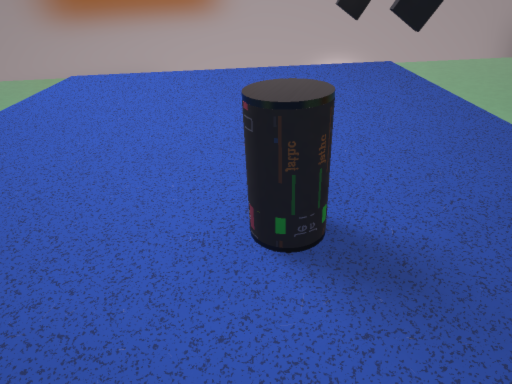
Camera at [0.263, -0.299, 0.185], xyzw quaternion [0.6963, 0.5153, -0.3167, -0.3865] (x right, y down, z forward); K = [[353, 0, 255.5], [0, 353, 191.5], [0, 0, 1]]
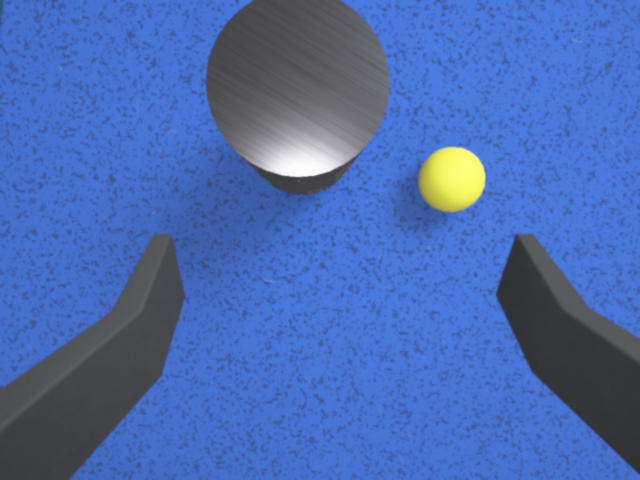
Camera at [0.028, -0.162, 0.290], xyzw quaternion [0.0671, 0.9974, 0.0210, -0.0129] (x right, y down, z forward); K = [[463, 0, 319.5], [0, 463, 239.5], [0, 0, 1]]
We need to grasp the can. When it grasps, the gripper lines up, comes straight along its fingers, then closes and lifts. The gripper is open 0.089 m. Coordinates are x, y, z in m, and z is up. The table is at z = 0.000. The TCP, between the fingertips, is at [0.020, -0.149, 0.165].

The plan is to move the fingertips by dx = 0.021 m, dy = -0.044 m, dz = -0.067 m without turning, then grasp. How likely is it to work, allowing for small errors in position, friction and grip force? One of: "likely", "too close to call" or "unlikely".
too close to call

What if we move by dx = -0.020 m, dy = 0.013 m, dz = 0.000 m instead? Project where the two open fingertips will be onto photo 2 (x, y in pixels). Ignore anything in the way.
[259, 306] and [581, 304]

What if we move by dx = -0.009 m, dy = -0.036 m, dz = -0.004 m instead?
[197, 131] and [516, 133]

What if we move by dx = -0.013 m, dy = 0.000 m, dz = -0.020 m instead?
[237, 255] and [518, 254]

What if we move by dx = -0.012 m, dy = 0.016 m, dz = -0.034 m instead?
[248, 299] and [503, 297]

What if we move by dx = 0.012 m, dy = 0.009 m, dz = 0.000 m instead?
[139, 307] and [466, 305]
